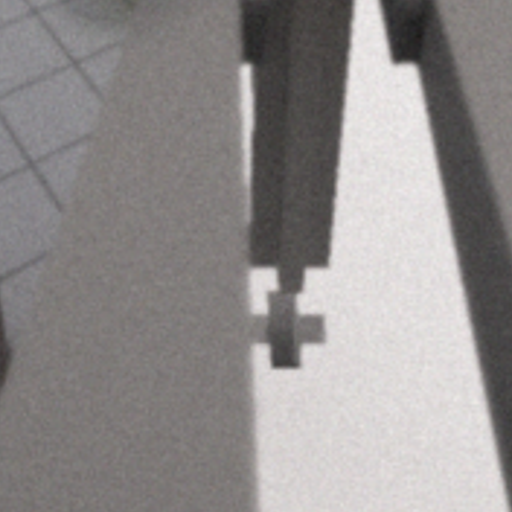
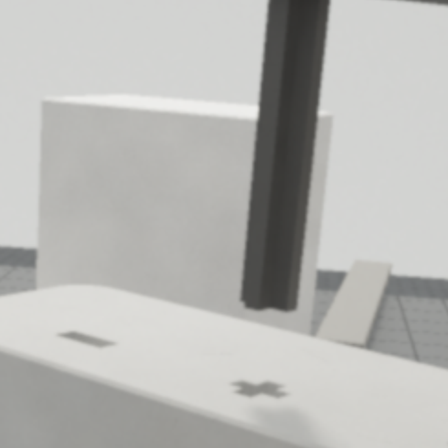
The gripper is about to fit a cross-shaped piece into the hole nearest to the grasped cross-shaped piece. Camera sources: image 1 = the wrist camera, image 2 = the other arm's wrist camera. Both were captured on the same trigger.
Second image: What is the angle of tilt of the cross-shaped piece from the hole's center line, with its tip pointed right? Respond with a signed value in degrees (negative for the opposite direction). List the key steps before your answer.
Tip at x=268, y=305
30 mm back along its center line: x=290, y=84
If it were straight, that would be at x=289, y=84
The difference has a component of 1.3 px right
At about 7.64 px/mm, that's 1.3 / 7.64 = 0.2 mm
Its upper end leans asin(0.2 / 30) = 0° that way
So: 0

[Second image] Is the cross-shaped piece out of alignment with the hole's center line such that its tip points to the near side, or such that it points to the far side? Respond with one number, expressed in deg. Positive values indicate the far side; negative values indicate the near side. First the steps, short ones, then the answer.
If it were straight, the cross-shaped piece would be seen about 77° from end-on
It's seen about 77° from end-on
Its upper end leans 77 - 77 = 0°
So: 0

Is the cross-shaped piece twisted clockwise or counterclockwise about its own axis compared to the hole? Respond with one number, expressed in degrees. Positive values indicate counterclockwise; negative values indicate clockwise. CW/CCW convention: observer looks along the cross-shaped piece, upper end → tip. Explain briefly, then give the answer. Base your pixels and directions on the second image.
Across its tip, its midline runs from x=245, y=300 to x=291, y=311
Matched to the hole, that would run from x=245, y=300 to x=291, y=311
So it's rolled about 0°
So: 0

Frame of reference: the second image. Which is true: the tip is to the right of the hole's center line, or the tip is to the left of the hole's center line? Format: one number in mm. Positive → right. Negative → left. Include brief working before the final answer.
Tip at x=268, y=305, hole at x=259, y=388
Gap along the axis ≈ 12.3 mm
Pushed straight in, it lands at x=260, y=389
Its miss has a component of 0.9 px right
Scale that way ≈ 7.0 px/mm
Offset = 0.9 / 7.0 = 0.1 mm
So: 0.1
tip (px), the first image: x=288, y=257
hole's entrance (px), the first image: x=283, y=328
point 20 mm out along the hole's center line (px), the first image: x=291, y=205
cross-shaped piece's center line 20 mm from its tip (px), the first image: x=297, y=118
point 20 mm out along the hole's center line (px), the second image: x=272, y=251
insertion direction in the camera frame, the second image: [-0.04, 0.94, 0.33]
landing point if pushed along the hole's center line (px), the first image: x=283, y=330

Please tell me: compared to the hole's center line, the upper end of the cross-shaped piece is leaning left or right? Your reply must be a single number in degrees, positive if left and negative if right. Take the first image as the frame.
0
